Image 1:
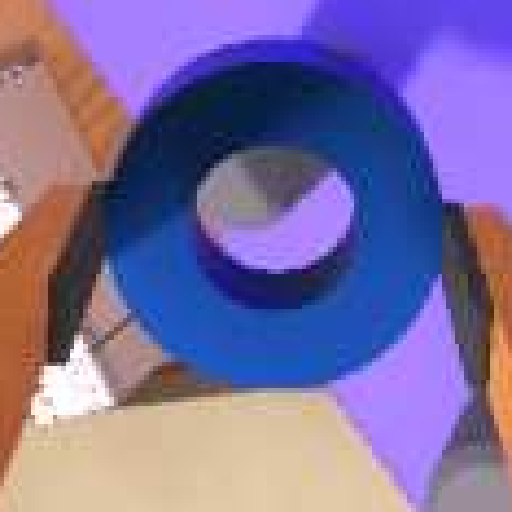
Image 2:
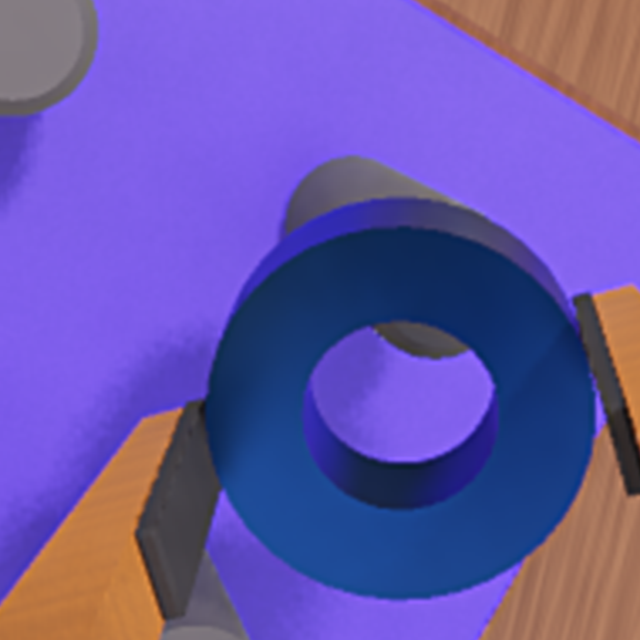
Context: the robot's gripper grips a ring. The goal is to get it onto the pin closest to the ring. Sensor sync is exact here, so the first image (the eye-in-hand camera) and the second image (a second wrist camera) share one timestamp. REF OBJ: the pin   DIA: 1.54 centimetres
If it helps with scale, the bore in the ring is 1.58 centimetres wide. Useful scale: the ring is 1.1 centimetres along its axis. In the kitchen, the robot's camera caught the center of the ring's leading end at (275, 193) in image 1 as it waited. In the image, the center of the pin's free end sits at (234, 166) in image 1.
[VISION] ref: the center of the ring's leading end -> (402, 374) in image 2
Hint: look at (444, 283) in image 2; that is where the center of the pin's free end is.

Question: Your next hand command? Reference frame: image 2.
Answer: Swing the ring's back end 16° right and 4° up in the image, pivoting on its leading end. Move the ring 8.1 mm right and 4.7 mm up in the image. Then push it straight on.
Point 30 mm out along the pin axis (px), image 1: (132, 245)
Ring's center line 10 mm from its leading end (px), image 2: (400, 412)
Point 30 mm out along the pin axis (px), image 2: (550, 354)
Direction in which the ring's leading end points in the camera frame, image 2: [0.03, -0.18, 0.98]
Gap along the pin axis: 15.0 mm
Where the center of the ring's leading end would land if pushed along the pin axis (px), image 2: (360, 337)
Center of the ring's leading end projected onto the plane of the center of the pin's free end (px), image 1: (316, 157)
